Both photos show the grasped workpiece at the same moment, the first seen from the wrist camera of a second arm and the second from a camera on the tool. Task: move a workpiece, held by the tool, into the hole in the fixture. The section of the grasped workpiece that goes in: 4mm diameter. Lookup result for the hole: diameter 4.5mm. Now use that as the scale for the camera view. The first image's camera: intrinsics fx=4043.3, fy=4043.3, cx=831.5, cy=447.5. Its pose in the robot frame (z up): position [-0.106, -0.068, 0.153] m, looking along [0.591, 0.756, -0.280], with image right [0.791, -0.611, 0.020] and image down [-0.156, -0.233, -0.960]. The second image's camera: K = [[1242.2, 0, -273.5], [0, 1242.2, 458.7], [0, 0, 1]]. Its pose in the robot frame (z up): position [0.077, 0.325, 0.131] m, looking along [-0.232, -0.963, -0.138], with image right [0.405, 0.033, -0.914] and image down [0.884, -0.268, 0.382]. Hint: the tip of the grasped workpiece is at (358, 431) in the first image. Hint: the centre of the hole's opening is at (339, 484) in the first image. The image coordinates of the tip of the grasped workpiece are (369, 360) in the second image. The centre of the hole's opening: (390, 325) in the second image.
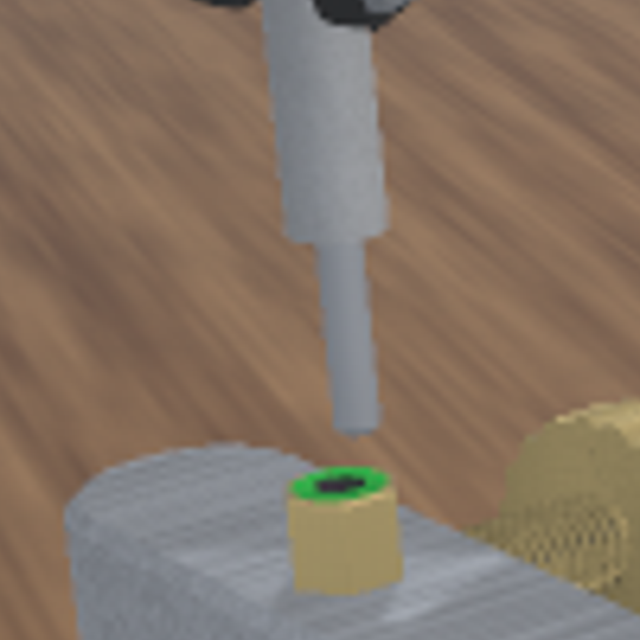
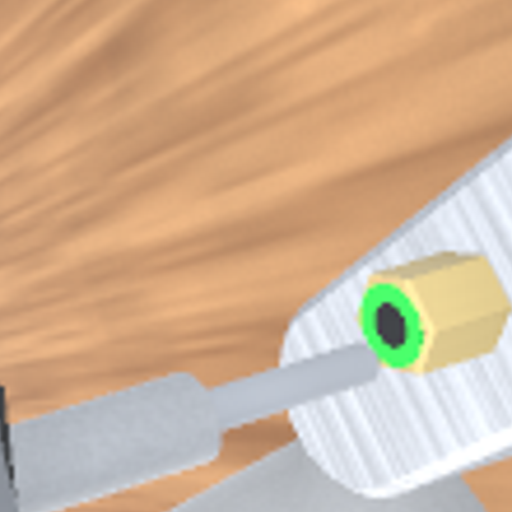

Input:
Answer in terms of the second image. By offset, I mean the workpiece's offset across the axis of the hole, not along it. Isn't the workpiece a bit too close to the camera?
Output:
Yes

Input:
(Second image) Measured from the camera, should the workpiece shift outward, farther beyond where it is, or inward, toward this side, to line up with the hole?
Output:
Outward

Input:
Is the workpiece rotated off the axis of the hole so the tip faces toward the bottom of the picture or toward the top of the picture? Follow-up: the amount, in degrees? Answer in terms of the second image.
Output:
0.0°

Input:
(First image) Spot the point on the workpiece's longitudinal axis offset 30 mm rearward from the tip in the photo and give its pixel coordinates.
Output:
(323, 91)

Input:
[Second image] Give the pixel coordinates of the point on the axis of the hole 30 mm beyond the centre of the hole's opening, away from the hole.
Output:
(99, 417)

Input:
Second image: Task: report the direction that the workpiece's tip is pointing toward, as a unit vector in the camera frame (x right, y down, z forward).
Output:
[0.95, -0.29, 0.11]

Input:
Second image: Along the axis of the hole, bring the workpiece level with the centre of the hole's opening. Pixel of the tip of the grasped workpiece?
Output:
(407, 348)

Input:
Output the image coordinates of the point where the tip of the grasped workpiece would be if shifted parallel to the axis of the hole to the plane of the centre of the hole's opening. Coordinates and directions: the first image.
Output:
(362, 474)

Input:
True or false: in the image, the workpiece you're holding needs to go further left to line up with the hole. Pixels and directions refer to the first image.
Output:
True

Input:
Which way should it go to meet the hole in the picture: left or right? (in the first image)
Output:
Left
